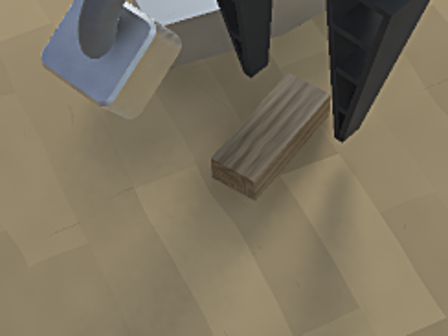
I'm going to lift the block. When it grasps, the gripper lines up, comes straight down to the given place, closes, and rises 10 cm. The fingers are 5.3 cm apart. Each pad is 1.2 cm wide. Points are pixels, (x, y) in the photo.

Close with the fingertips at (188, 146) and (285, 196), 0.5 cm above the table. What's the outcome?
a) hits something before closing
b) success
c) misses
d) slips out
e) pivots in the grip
b
